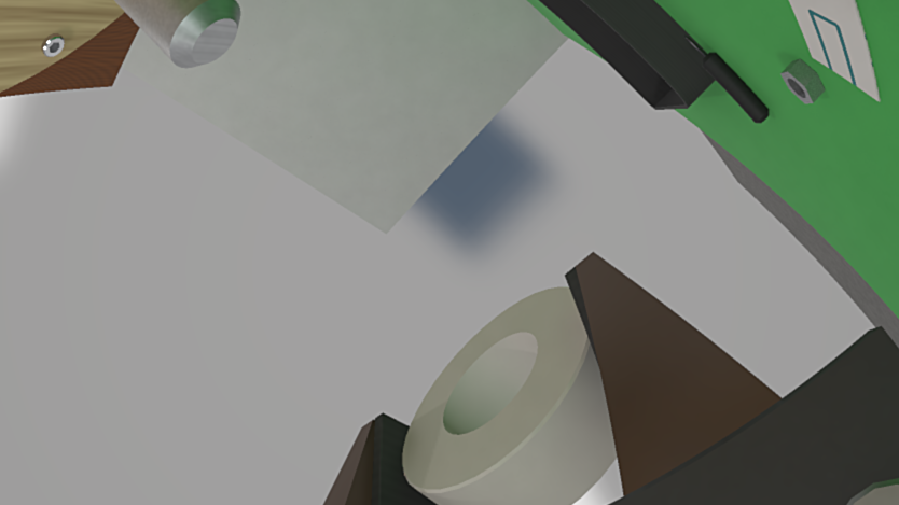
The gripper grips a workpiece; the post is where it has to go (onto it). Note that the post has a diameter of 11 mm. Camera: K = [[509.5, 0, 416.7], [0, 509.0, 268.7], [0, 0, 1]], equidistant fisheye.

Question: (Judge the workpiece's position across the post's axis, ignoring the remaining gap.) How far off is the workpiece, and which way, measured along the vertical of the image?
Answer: 6 mm toward the bottom
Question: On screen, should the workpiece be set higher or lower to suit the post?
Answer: higher
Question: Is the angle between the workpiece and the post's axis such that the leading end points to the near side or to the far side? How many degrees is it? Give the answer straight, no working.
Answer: 10.7° to the near side
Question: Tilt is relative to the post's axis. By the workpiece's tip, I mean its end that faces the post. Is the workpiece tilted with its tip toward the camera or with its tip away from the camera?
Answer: It's tilted 10.7° with its tip toward the camera.
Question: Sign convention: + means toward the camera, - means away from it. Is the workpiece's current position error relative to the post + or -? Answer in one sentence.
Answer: The error is -.
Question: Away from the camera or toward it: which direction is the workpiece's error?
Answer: Away from the camera.
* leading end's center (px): [488, 381]
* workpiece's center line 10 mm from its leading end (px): [540, 426]
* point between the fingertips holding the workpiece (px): [497, 372]
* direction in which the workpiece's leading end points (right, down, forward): [-0.72, -0.67, -0.17]
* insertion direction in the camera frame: [-0.71, -0.71, 0.01]
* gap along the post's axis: 0.053 m
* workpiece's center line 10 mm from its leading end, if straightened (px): [542, 433]
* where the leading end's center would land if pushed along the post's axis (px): [202, 93]
